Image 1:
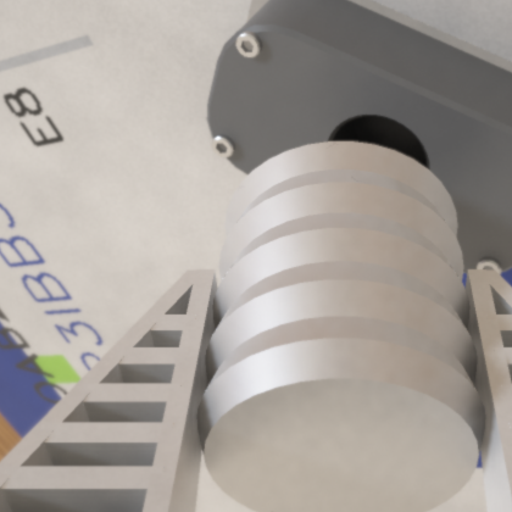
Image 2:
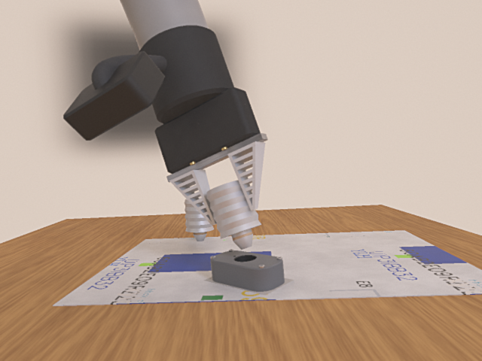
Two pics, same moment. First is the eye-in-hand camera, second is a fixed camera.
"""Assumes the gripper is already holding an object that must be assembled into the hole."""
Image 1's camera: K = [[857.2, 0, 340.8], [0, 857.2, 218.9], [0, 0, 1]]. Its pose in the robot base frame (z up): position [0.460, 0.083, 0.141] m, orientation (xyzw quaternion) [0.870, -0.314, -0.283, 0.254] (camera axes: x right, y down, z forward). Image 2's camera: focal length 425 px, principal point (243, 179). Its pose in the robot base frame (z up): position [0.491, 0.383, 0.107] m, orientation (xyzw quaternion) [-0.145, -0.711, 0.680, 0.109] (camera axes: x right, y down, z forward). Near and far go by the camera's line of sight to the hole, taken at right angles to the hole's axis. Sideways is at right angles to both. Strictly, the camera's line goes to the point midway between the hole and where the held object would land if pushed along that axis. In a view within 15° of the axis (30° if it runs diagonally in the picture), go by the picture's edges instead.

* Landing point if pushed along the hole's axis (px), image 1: (358, 145)
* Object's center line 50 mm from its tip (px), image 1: (341, 421)
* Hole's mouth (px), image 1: (377, 162)
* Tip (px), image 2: (246, 247)
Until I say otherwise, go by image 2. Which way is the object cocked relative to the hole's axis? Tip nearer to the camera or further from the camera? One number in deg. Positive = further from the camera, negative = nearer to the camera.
-14
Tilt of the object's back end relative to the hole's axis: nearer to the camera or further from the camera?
Further
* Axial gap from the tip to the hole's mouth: 10.1 mm
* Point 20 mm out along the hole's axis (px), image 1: (343, 224)
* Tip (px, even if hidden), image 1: (341, 175)
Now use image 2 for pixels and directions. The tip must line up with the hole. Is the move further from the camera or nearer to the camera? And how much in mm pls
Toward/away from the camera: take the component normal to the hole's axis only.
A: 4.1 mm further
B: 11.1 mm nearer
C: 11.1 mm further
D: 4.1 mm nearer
A
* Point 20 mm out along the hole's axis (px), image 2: (243, 235)
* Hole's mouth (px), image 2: (245, 258)
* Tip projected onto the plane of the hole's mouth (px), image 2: (247, 259)
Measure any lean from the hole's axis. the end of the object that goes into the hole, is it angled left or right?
right
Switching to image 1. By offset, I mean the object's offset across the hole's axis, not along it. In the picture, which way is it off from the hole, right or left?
left
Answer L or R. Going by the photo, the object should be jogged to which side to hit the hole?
R
